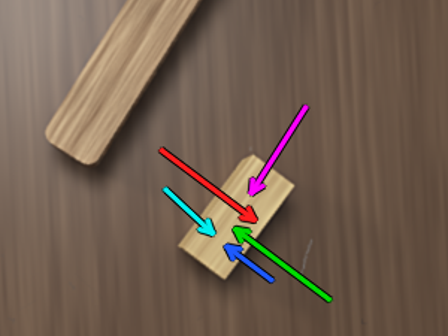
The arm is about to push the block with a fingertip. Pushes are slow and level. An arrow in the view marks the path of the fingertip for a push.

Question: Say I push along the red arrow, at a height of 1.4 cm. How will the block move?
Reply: It slides, and turns clockwise by about 45° (seen from above).
